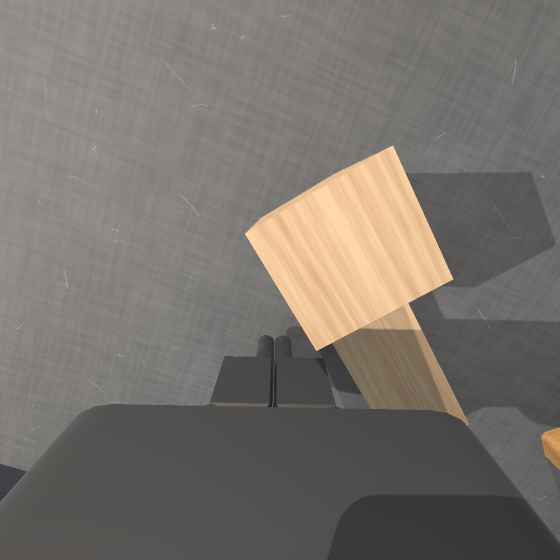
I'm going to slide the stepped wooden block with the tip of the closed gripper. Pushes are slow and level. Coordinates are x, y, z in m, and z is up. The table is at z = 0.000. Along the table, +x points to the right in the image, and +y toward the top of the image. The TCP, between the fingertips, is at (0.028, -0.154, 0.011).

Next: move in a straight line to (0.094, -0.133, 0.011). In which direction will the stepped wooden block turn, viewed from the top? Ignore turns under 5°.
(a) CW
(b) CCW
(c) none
b
